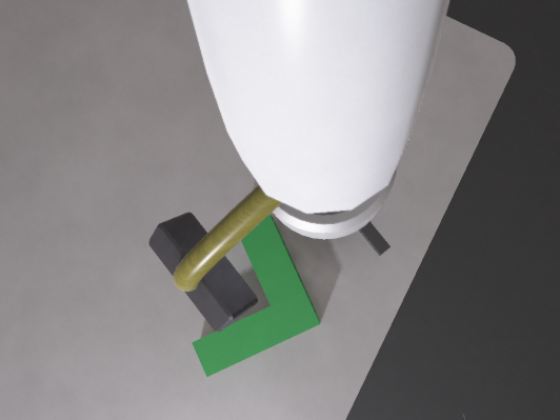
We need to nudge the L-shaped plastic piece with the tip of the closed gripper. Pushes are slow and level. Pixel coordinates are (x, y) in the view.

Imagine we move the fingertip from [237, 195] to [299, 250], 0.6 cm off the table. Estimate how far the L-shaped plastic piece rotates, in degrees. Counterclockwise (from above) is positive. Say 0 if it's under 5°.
-28
